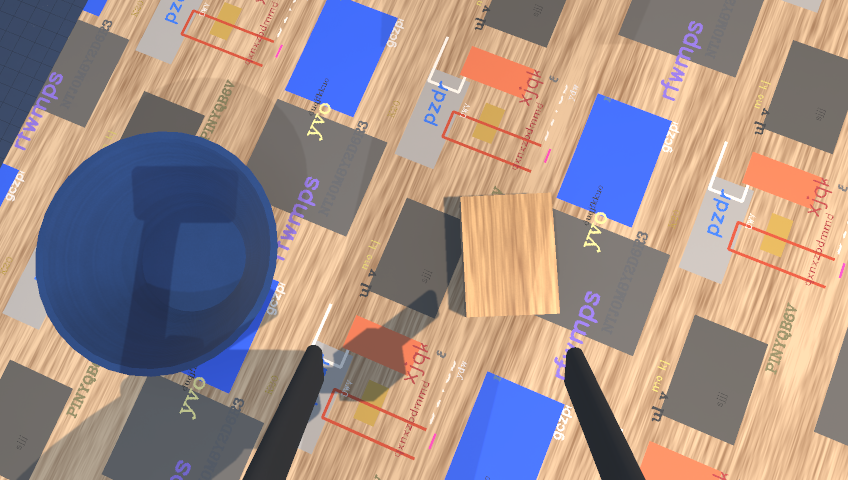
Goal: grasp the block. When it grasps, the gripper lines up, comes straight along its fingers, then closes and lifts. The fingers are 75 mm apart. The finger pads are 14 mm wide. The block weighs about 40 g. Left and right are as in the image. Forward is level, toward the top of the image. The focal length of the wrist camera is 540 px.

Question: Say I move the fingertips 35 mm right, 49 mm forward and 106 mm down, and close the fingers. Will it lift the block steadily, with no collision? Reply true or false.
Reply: true

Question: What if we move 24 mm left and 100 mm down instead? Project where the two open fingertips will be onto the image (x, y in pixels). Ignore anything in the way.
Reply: (319, 344) and (469, 345)

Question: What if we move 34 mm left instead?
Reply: (217, 363) and (454, 365)

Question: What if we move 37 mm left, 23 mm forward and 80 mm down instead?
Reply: (283, 295) and (443, 296)

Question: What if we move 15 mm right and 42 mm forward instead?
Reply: (374, 231) and (608, 232)
